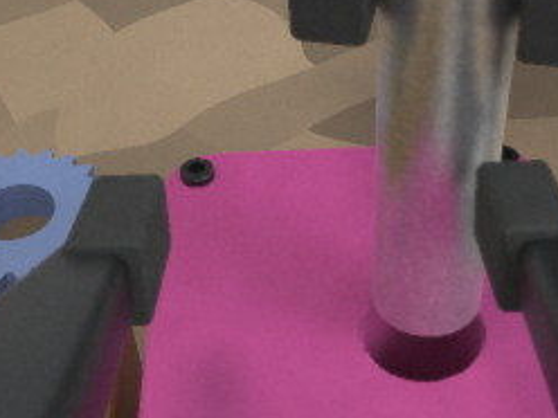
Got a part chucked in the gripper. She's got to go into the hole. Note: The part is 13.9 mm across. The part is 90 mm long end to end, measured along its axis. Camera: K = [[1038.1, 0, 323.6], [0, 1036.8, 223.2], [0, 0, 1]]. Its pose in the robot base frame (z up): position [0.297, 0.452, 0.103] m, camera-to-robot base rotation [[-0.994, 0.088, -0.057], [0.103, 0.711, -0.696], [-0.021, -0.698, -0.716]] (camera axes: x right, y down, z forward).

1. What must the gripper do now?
It's lined up and straight, so guide it straight in.

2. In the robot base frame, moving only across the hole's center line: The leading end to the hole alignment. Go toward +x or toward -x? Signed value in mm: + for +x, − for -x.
0.2

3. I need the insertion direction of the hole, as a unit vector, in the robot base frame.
[0.00, 0.00, -1.00]

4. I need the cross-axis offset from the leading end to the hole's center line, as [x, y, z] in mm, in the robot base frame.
[0.2, -0.1, 0.0]
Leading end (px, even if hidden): [426, 298]
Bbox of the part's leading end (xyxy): [379, 264, 472, 334]
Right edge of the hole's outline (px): [482, 335]
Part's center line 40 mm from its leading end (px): [446, 41]
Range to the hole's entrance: 13.9 cm
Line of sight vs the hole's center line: 38.6°
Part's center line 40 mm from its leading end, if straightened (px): [445, 42]
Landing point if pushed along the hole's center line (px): [423, 330]
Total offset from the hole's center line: 0.3 mm
